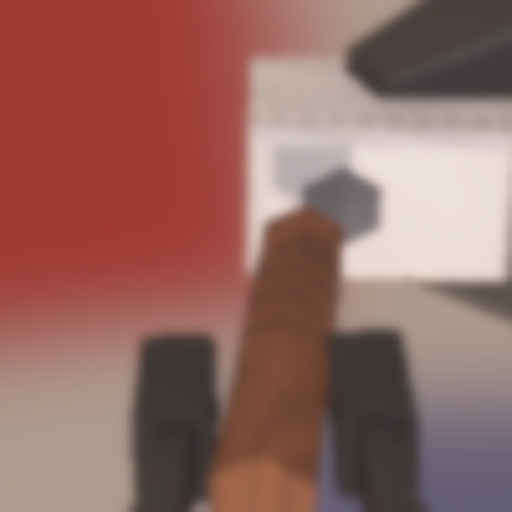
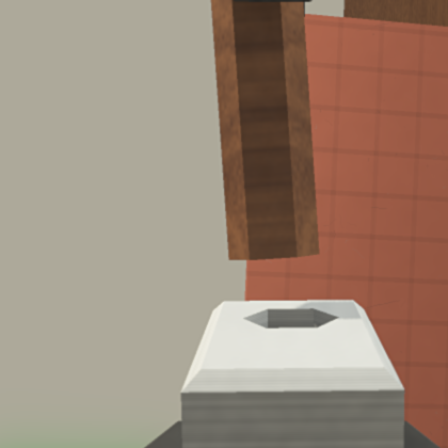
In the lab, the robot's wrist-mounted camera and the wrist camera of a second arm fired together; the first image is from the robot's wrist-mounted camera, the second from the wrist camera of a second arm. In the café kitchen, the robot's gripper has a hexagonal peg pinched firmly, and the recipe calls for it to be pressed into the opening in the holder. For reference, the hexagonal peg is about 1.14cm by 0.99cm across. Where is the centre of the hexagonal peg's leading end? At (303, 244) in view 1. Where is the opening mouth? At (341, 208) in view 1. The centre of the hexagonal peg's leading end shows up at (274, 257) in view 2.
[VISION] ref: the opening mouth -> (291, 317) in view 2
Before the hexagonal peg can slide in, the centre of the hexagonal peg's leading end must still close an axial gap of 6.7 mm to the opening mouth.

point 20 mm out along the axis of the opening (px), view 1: (351, 279)
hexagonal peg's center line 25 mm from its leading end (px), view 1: (285, 354)
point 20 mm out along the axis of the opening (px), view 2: (290, 150)
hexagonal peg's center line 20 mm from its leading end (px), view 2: (263, 97)
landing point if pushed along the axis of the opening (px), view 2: (274, 309)
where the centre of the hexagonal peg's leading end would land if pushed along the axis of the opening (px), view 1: (302, 221)

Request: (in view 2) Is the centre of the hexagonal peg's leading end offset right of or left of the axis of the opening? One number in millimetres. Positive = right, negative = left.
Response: -2.0

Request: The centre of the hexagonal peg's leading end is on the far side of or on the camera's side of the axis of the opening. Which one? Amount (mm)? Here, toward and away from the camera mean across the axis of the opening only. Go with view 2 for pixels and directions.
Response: 5.0 mm to the far side

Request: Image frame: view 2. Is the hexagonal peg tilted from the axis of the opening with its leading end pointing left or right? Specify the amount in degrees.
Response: 3° right

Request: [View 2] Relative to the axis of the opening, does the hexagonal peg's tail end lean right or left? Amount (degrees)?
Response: 3° left

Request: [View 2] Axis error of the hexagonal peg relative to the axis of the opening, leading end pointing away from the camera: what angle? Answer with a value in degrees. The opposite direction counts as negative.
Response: -6

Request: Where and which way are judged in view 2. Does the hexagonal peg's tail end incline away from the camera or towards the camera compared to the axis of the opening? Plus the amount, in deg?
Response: 6° away

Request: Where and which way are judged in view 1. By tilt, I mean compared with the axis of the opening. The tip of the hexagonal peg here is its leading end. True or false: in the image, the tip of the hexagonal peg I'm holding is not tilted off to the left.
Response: True

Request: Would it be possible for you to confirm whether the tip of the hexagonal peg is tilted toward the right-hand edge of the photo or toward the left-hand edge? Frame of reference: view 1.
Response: It is tilted toward the right-hand edge.
